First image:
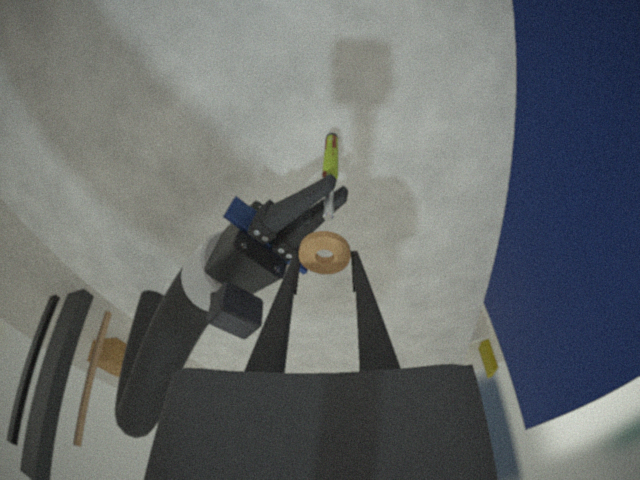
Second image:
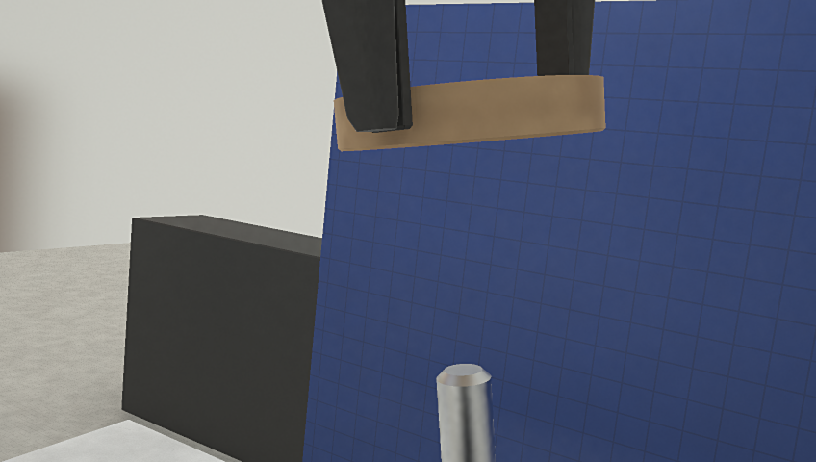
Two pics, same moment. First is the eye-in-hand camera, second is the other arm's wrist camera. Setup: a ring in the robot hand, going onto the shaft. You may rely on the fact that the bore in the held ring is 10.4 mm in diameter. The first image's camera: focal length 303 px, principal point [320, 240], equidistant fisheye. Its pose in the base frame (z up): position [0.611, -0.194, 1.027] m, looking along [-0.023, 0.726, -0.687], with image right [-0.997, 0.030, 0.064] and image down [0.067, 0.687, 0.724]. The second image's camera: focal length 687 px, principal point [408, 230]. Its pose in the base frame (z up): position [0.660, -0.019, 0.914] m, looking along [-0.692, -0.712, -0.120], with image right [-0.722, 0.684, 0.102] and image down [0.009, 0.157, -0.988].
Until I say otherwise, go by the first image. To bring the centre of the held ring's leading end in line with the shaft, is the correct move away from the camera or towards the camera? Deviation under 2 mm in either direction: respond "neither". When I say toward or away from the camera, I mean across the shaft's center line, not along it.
Towards
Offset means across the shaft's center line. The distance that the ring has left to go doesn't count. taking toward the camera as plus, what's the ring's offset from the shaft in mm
-3.9 mm
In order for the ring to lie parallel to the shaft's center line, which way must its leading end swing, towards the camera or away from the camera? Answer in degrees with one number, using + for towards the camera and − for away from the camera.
-0.8
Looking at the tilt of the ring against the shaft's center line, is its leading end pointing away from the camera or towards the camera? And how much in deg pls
0.8 deg towards
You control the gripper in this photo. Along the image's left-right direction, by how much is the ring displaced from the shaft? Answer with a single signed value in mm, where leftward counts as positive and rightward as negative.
+0.8 mm
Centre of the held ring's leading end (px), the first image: [325, 250]
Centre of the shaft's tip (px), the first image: [328, 217]
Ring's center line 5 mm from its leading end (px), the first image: [324, 256]
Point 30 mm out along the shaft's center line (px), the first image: [326, 249]
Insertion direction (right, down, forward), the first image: [0.05, -0.63, 0.77]
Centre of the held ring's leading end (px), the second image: [469, 140]
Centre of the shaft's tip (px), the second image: [463, 369]
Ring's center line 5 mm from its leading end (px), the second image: [466, 93]
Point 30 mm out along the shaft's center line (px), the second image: [447, 108]
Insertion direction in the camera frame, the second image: [0.07, 0.99, 0.10]
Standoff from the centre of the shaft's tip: 26.2 mm
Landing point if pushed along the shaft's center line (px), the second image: [482, 378]
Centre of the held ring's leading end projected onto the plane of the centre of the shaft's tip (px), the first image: [326, 222]
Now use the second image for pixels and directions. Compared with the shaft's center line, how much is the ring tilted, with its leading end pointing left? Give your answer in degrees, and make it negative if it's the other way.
-0.6
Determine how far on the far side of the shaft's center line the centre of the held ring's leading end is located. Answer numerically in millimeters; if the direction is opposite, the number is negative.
-3.4
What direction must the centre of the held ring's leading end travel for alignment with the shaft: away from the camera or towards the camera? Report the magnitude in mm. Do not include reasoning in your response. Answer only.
3.4 mm away
